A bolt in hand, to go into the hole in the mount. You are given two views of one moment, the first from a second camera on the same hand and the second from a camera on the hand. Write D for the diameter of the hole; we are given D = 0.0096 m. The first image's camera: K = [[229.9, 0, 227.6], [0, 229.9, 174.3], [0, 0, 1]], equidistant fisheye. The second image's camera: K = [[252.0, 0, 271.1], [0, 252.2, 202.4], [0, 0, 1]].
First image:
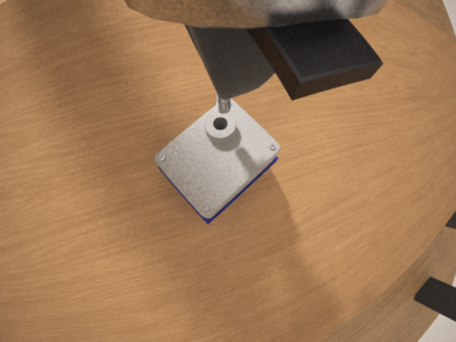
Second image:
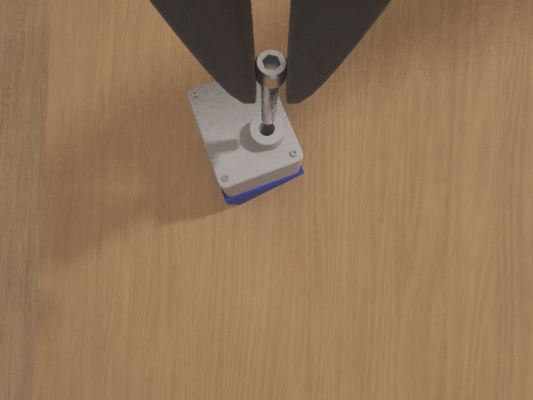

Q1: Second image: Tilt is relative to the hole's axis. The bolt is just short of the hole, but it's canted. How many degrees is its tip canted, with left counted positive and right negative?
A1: +2.7°
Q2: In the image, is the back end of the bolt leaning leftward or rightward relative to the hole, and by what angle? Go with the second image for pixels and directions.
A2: Rightward, 2.7°
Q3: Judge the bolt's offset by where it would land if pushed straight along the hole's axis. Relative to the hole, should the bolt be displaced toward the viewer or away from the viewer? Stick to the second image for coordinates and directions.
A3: Away from the viewer
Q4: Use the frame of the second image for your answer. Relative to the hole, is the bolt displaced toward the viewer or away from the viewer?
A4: Toward the viewer
